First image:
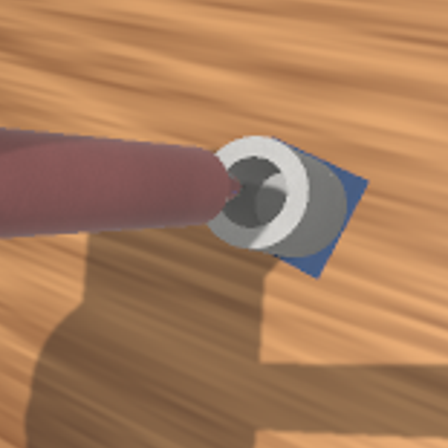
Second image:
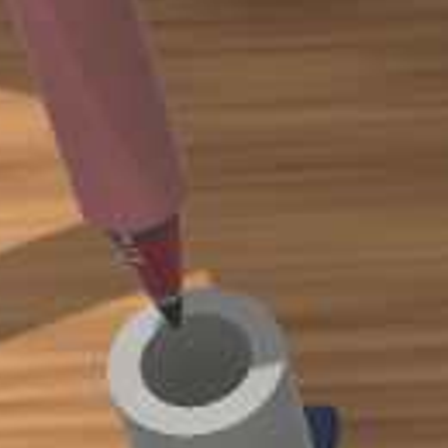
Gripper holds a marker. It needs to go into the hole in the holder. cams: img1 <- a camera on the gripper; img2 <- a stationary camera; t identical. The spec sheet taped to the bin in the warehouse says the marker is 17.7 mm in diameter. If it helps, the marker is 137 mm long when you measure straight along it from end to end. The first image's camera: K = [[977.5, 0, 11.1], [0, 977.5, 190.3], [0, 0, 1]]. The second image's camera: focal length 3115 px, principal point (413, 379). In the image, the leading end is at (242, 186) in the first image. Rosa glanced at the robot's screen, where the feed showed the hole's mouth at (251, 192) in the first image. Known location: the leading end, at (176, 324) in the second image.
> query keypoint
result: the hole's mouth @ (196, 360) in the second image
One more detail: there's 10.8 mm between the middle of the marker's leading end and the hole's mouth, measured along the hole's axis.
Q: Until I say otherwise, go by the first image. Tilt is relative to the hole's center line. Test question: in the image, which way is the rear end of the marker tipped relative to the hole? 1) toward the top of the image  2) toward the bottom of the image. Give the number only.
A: 2
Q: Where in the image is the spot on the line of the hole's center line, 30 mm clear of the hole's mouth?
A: (207, 177)
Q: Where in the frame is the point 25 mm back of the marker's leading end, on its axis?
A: (202, 186)
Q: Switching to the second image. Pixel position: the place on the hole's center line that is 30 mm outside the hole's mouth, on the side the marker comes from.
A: (161, 249)
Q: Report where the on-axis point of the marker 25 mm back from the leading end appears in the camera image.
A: (141, 216)
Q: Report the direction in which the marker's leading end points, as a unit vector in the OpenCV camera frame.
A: [0.15, 0.65, 0.74]
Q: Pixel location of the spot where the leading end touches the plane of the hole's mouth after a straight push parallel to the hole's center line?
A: (188, 363)
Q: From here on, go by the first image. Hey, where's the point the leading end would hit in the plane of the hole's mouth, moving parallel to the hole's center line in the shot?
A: (256, 191)
